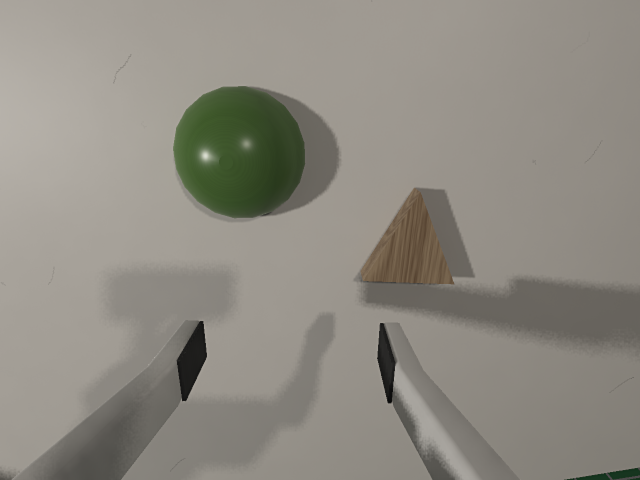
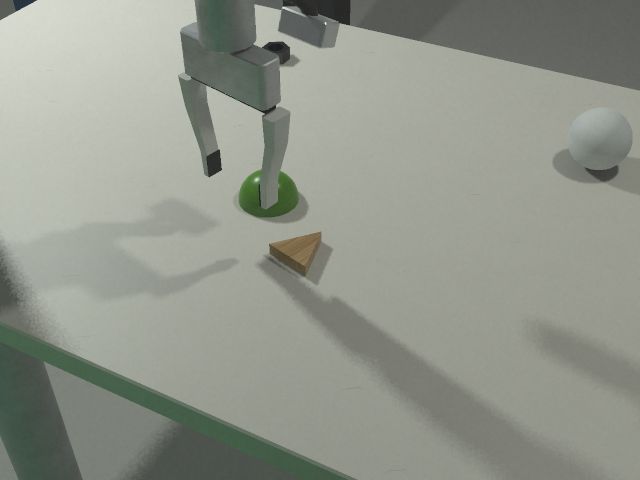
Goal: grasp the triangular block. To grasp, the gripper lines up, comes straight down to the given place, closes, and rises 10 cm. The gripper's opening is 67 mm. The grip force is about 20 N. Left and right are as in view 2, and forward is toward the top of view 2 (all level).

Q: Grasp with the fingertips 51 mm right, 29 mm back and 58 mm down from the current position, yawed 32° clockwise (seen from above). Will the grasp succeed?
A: Yes
